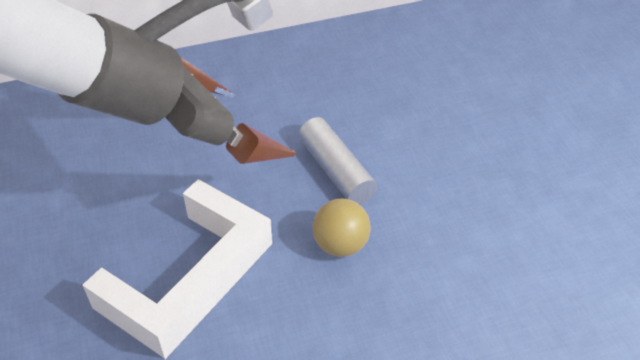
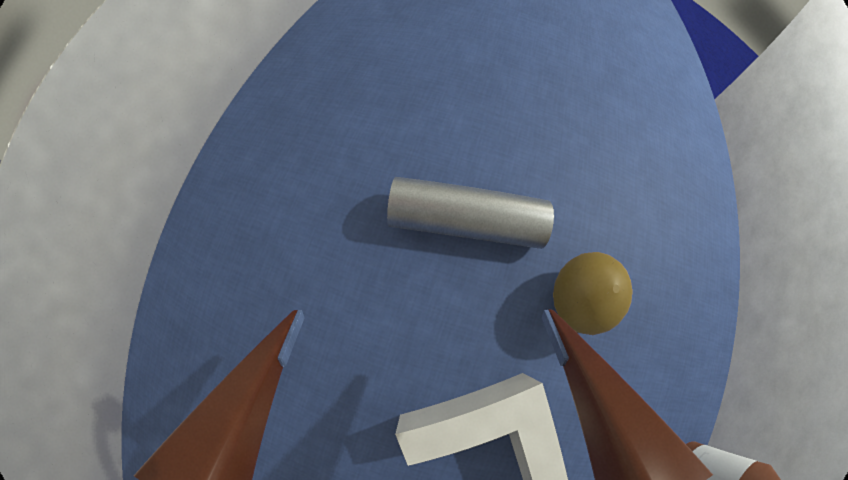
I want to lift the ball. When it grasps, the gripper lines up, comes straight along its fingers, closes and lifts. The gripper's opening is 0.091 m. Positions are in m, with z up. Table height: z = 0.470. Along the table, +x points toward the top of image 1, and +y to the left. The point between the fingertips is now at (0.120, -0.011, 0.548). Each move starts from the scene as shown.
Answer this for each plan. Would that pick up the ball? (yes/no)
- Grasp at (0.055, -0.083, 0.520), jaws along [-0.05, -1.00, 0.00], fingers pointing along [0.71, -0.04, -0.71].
no
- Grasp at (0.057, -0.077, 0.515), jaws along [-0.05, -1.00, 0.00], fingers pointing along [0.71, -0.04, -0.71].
no
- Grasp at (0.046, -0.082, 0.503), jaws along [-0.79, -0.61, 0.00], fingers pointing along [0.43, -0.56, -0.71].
yes
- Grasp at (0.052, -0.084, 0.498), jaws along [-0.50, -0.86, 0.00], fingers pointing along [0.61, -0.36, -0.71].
yes
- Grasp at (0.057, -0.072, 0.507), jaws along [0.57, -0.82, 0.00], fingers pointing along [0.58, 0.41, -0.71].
no
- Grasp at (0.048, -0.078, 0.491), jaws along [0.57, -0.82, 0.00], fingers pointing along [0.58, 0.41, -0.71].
yes
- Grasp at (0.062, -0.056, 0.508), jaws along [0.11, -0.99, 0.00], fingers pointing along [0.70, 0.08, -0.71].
no
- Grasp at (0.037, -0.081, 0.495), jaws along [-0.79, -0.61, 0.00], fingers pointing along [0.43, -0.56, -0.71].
yes
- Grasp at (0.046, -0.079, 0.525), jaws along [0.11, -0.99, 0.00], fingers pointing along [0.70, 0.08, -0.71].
no
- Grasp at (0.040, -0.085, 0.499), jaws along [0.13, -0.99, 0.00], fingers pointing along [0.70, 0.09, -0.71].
yes
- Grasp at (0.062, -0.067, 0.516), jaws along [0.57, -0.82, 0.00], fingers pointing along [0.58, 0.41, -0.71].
no
